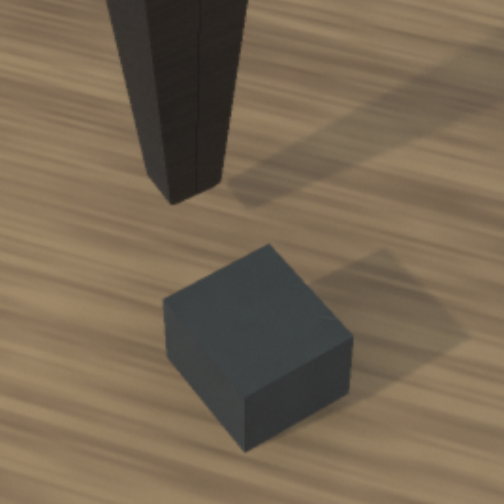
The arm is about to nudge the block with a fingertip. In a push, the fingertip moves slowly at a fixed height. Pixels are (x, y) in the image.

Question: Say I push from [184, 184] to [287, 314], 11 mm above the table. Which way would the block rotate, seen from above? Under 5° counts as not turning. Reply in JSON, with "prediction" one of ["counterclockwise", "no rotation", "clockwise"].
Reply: {"prediction": "clockwise"}
